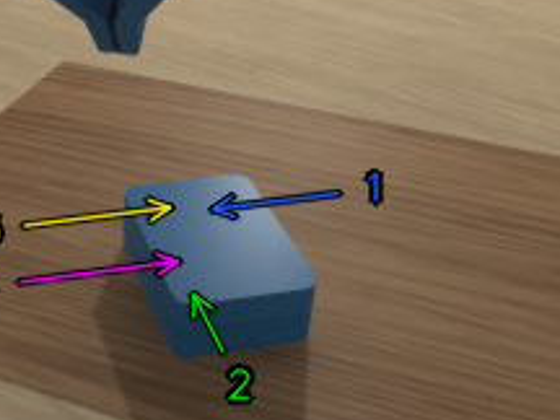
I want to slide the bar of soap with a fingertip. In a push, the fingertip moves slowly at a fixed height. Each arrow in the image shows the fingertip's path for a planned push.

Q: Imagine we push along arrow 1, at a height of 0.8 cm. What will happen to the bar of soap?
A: It slides, and turns counterclockwise by about 35° (seen from above).
